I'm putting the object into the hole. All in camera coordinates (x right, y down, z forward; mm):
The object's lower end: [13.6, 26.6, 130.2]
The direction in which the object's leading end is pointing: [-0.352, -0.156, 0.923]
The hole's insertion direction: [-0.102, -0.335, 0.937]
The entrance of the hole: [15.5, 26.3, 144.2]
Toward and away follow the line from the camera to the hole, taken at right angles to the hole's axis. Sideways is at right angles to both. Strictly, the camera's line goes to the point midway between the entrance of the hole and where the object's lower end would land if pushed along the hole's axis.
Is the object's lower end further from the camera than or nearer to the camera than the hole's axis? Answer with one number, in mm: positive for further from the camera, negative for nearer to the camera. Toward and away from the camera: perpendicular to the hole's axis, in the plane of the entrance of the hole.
-5.3
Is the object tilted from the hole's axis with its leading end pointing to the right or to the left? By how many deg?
left, 17 degrees
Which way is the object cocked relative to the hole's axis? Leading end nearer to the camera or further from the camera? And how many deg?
further, 4 degrees
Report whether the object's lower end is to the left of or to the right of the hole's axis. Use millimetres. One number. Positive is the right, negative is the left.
-1.5
